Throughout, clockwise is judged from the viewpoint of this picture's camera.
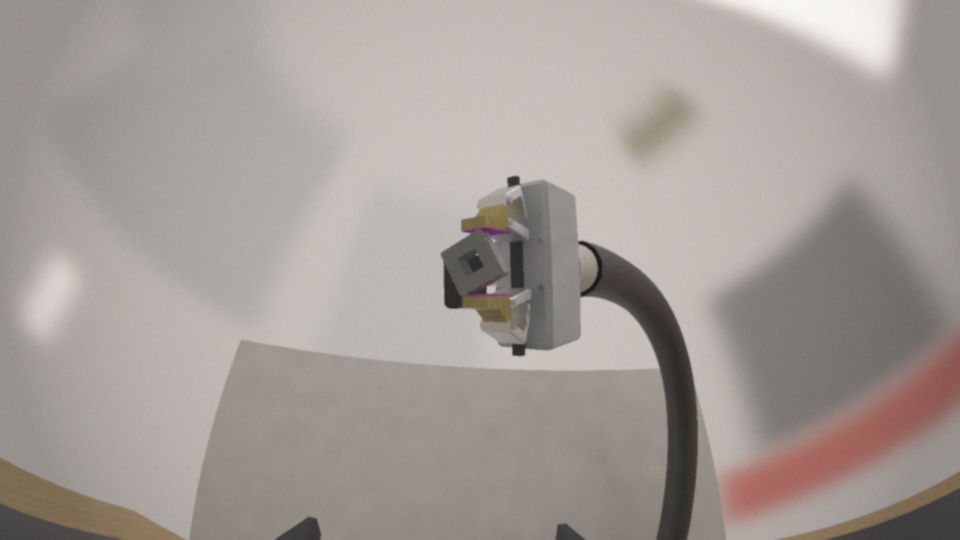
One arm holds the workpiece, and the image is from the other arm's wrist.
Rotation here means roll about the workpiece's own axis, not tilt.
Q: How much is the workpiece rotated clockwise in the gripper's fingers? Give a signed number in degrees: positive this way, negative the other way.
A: -27
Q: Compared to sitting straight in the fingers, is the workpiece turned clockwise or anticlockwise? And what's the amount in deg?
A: Anticlockwise, 27°
